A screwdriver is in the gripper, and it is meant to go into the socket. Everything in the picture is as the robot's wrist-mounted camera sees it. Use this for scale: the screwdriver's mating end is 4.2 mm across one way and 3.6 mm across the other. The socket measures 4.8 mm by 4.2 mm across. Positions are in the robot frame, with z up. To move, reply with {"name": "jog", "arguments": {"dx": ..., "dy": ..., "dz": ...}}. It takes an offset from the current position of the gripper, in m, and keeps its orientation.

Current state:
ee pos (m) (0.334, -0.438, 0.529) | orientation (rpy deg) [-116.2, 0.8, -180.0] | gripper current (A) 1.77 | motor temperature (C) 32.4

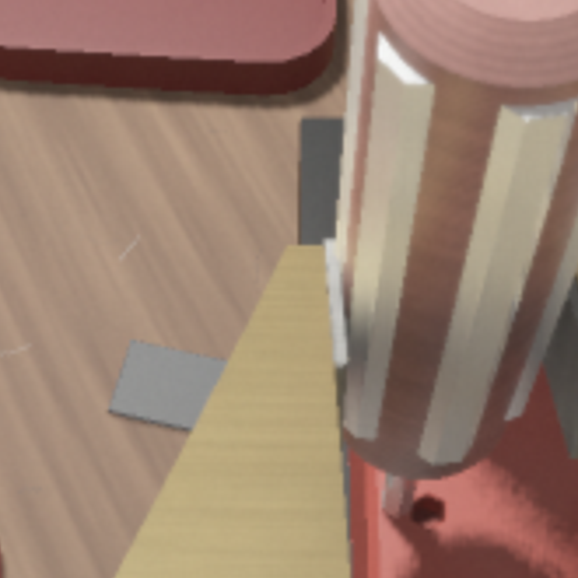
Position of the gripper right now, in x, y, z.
(0.334, -0.438, 0.529)
